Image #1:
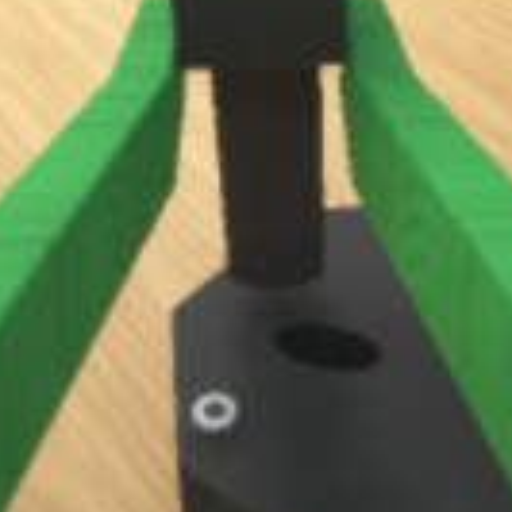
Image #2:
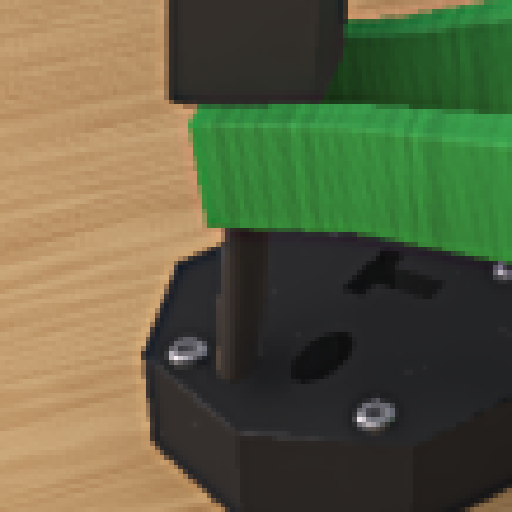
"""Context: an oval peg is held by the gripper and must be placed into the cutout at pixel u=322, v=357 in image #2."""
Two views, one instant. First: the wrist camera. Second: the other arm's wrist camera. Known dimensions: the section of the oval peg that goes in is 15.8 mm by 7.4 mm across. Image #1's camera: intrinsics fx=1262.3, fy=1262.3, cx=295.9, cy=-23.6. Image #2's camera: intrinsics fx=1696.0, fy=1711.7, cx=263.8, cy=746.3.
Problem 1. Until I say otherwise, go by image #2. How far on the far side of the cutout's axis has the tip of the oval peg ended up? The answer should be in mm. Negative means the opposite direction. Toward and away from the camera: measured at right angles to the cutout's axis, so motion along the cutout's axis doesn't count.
-3.5

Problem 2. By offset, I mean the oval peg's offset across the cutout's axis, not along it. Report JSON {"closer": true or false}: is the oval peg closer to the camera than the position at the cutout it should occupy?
{"closer": true}

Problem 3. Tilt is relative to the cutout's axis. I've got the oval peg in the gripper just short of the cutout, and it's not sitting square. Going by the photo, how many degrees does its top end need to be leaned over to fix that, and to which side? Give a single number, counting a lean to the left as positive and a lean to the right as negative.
6°

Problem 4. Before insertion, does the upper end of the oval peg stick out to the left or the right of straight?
right

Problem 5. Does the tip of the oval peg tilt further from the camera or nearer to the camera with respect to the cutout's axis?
Further

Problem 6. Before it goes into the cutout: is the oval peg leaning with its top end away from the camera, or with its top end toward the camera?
toward

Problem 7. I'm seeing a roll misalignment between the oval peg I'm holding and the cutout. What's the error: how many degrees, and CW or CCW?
18° CCW

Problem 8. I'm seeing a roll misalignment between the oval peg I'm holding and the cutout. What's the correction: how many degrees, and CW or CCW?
18° CW

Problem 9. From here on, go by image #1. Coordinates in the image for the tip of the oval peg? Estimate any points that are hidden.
[276, 273]

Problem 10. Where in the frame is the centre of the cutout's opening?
[327, 346]

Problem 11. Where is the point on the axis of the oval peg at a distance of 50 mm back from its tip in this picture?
[263, 27]

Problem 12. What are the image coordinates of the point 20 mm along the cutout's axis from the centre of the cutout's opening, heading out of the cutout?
[327, 245]

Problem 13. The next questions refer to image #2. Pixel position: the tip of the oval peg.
[240, 357]

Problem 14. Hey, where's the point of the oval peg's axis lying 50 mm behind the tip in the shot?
[255, 89]

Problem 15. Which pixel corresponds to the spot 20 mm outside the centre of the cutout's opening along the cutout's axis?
[319, 256]

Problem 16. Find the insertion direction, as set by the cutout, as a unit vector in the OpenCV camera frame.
[0.05, 0.68, 0.73]

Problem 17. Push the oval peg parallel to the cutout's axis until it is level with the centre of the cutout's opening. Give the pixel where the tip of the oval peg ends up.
[241, 372]

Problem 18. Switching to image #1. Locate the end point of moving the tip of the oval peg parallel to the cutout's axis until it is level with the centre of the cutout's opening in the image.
[277, 288]

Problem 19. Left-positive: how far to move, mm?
-7.7 mm

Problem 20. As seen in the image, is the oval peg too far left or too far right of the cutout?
Too far left

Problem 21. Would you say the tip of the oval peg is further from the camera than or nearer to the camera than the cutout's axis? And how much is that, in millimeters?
Further, 12.9 mm

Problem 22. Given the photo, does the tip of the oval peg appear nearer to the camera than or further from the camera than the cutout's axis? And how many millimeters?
Further, 12.9 mm
